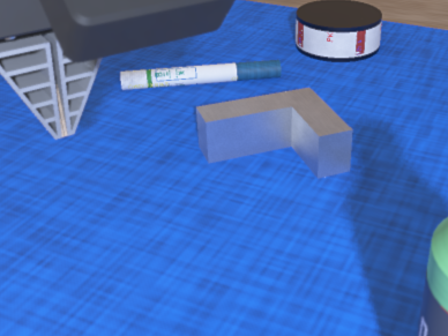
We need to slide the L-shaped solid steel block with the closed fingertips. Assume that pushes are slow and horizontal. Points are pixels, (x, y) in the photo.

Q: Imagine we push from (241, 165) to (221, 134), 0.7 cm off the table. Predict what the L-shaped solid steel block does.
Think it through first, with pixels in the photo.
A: In the photo, it goes mostly up.
The center of mass is at (280, 128). Projected to the push's height, it's at (280, 140).
The push's line passes left of the center of mass.
Pushing up, left of the center of mass, turns it clockwise.
Answer: It slides, and turns clockwise by about 40° (seen from above).
